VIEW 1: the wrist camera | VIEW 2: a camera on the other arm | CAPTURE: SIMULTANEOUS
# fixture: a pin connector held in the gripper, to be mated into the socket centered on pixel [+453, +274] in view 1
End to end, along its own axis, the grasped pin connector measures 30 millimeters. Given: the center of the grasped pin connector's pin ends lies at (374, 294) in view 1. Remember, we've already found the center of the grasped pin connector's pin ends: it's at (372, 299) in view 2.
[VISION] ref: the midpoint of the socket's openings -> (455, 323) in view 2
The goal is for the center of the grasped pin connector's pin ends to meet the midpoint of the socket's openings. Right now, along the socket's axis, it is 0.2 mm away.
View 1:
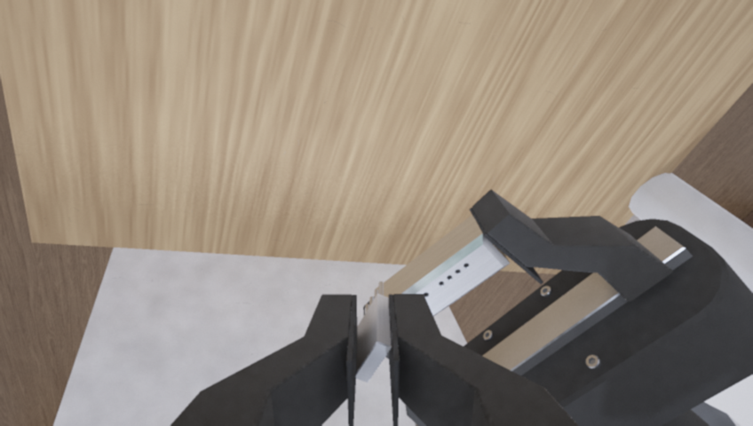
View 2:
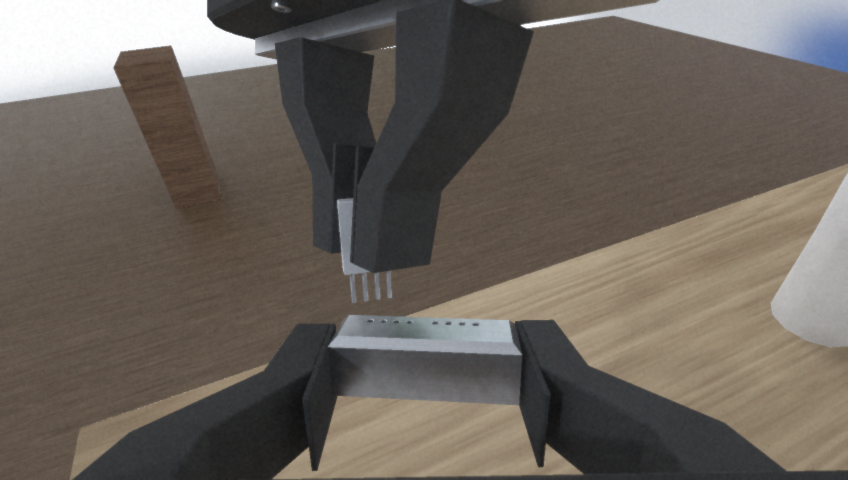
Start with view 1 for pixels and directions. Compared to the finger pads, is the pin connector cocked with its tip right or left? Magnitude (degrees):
Right, 1 degree

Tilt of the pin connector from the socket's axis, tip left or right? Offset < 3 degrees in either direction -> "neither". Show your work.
Tip at (374, 294)
20 mm back along its center line: (372, 336)
If it were straight, that would be at (374, 336)
The difference has a component of 1.6 px left
At about 3.4 px/mm, that's 1.6 / 3.4 = 0.5 mm
Its rear end leans asin(0.5 / 20) = 1° that way, so its tip points right
So: neither

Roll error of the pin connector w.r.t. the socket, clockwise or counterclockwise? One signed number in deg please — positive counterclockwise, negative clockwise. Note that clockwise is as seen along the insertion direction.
21

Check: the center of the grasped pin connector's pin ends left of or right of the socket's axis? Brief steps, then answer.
Tip at (374, 294), socket at (453, 274)
Gap along the axis ≈ 0.2 mm
Pushed straight in, it lands at (374, 293)
Its miss has a component of 81.8 px left
Scale that way ≈ 2.99 px/mm
Offset = 81.8 / 2.99 = 27.4 mm
So: Left

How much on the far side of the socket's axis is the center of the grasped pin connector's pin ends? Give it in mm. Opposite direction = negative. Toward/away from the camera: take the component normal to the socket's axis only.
2.8

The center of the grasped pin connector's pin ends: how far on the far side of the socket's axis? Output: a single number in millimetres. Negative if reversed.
2.8

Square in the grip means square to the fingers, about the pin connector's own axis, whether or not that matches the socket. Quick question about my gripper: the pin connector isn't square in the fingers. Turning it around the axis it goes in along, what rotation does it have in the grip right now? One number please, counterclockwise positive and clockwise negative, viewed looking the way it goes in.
-26°

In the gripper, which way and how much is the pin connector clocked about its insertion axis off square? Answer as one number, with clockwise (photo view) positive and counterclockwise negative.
26°
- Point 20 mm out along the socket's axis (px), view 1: (467, 315)
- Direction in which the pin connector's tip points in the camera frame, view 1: [0.01, -0.44, 0.90]
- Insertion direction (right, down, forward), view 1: [-0.01, -0.43, 0.90]
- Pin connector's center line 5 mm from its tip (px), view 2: (371, 283)
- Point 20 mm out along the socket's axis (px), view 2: (456, 250)
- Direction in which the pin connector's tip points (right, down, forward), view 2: [0.03, 0.96, 0.28]
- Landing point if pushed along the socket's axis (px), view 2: (372, 300)
